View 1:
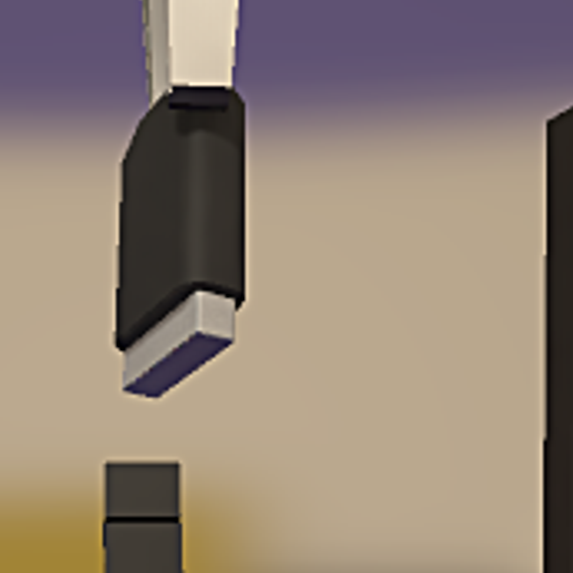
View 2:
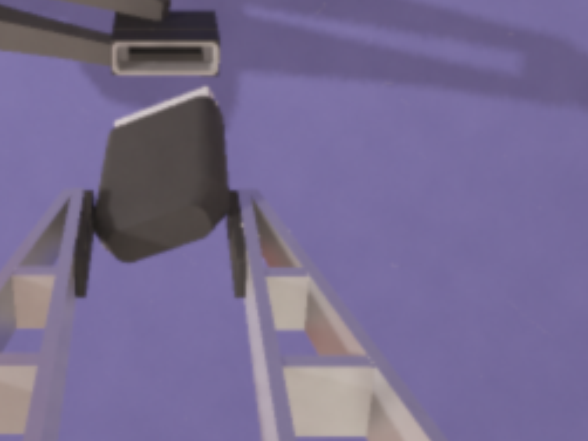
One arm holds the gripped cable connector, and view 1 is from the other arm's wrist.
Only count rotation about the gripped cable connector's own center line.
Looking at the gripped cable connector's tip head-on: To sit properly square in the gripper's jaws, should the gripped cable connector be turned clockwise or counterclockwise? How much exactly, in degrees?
counterclockwise, 24°
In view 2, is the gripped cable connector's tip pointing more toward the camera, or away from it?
away
